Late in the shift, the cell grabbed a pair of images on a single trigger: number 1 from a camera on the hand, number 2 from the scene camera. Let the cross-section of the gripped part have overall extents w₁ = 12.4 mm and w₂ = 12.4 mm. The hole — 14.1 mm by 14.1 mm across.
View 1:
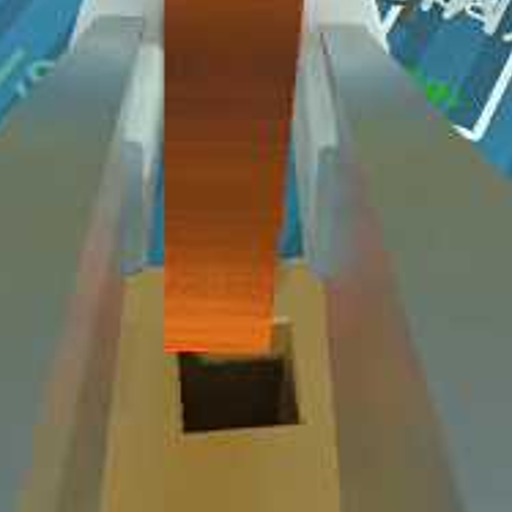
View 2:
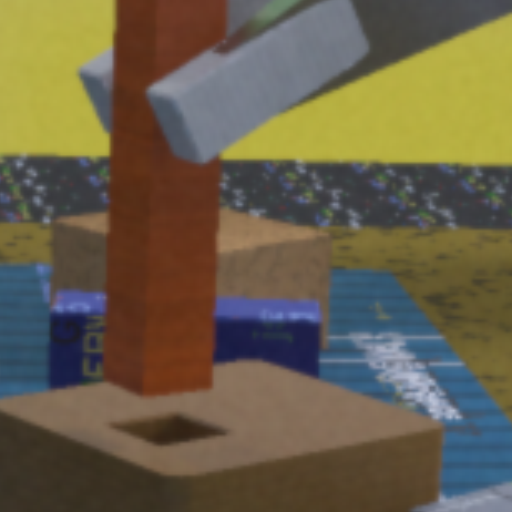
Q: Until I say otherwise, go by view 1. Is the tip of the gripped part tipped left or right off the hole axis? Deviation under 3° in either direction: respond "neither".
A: neither
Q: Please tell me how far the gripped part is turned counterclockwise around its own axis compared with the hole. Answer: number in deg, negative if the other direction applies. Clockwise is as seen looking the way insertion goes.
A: -6
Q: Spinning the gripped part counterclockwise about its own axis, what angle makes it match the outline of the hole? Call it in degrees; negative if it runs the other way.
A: 6
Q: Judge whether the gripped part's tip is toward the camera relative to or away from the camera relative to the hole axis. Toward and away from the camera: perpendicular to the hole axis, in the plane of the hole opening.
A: away
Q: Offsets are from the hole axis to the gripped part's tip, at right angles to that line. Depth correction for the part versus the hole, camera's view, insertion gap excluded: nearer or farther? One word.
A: nearer
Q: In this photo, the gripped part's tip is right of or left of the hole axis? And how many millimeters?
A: 2.9 mm left
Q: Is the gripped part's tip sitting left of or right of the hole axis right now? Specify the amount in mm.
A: 2.9 mm left
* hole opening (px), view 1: [237, 373]
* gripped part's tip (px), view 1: [217, 306]
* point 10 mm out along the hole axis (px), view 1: [240, 331]
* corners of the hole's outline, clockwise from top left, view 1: [176, 328], [287, 320], [300, 421], [183, 430]
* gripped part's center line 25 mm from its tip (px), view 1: [223, 184]
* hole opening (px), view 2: [169, 428]
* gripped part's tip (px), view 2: [157, 384]
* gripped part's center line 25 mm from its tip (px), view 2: [162, 229]
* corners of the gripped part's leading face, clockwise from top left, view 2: [102, 379], [170, 371], [212, 389], [143, 398]
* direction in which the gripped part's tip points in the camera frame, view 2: [-0.08, 0.97, 0.21]
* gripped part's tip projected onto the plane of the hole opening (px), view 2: [155, 435]
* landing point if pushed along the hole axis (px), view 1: [215, 342]
